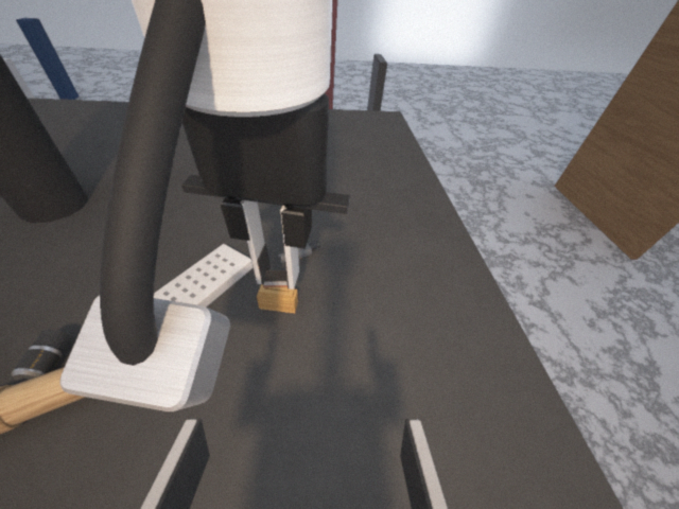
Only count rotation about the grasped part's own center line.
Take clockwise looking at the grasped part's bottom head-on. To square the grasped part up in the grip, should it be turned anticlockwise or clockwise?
Anticlockwise
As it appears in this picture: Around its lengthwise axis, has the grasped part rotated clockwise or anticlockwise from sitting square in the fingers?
Anticlockwise
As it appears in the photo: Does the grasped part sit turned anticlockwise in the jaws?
Yes
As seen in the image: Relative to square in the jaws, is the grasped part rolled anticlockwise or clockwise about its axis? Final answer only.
Anticlockwise
